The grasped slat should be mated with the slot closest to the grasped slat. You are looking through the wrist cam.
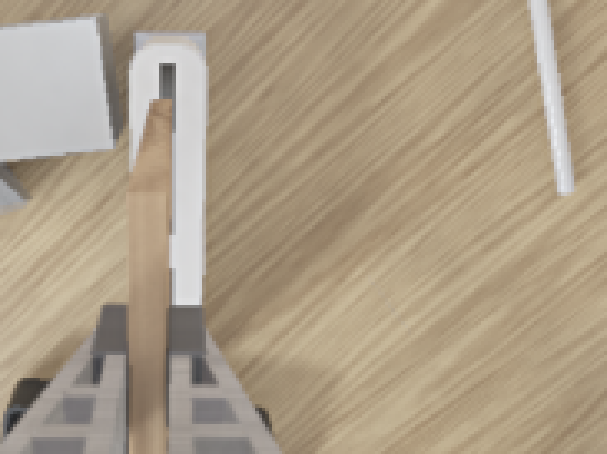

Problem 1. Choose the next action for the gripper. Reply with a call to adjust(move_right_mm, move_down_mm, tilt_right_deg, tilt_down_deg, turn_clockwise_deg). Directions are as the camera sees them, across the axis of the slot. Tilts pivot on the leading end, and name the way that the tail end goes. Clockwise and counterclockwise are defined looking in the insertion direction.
adjust(0.3, 0.1, 0, 0, 0)
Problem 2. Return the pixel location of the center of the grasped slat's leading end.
[161, 223]
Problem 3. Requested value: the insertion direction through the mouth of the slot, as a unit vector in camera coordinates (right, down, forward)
[-0.02, -0.33, 0.94]
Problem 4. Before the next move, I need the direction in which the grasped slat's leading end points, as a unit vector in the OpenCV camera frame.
[-0.02, -0.33, 0.94]
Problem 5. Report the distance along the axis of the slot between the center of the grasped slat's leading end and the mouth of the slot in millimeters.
Hard to tell from nearly end-on: probably 74 to 103 mm. A side view would settle it.
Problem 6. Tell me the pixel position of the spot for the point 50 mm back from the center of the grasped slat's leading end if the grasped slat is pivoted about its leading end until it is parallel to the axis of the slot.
[156, 300]
